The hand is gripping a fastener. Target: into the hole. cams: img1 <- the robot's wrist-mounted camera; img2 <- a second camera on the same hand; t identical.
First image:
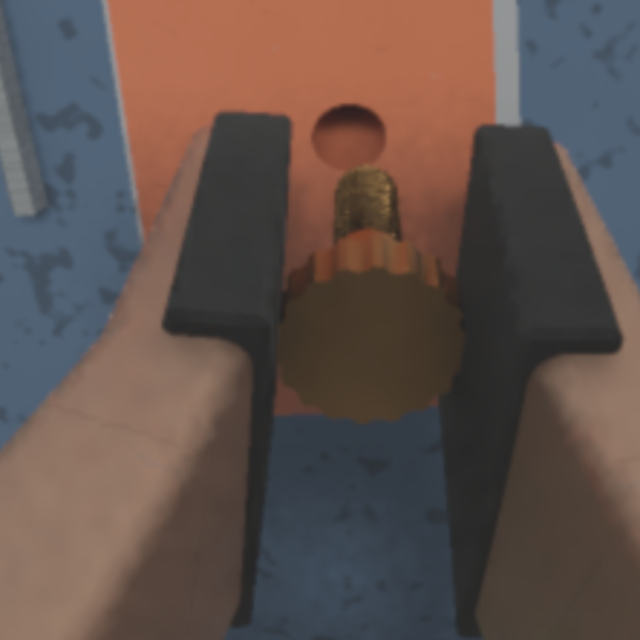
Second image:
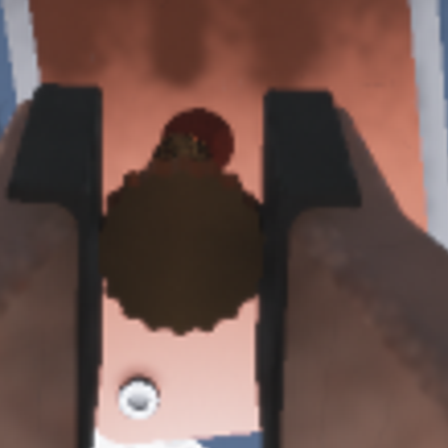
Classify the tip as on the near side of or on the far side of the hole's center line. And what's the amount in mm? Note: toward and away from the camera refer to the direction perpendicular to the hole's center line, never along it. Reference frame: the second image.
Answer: 1.1 mm to the near side

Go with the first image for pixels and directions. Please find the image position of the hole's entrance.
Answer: (349, 137)

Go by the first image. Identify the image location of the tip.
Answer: (366, 192)

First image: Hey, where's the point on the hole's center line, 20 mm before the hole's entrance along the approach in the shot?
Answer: (349, 241)

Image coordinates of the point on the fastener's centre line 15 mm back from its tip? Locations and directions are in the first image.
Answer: (368, 279)

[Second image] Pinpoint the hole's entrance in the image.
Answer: (197, 144)

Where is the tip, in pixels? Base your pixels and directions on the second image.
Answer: (181, 162)

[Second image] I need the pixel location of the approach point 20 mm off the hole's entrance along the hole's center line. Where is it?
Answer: (199, 210)

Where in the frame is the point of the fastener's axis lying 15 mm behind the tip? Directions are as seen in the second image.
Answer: (181, 215)

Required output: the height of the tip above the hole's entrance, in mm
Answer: 9.3

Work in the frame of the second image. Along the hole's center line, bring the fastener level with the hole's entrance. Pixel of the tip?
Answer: (181, 134)

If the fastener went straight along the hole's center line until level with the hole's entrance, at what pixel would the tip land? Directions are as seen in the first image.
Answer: (364, 148)

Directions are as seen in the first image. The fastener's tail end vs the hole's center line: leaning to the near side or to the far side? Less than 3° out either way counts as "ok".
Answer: ok
